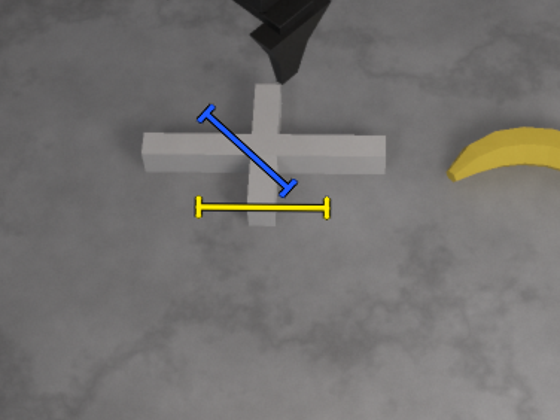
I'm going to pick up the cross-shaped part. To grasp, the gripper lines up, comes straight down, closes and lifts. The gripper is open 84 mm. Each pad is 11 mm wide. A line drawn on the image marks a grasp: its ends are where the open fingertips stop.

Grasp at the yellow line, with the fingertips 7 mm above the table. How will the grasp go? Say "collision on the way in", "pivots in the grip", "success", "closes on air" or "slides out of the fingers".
success
